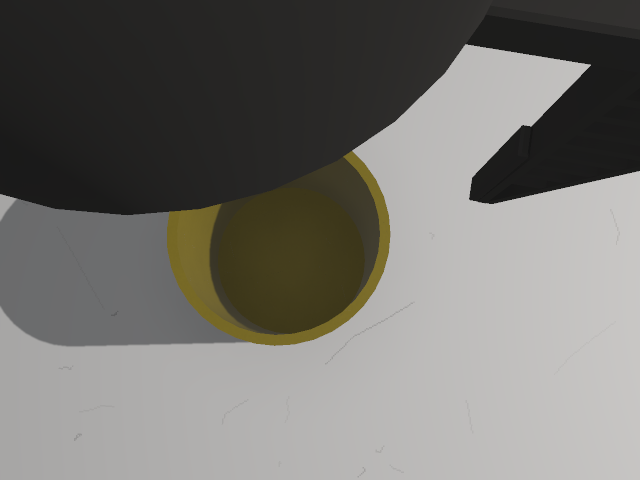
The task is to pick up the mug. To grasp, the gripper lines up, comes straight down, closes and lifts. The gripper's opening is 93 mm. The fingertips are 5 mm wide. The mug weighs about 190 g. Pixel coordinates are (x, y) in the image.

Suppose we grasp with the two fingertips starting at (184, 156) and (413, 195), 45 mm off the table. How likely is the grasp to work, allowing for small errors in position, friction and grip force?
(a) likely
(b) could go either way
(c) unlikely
a
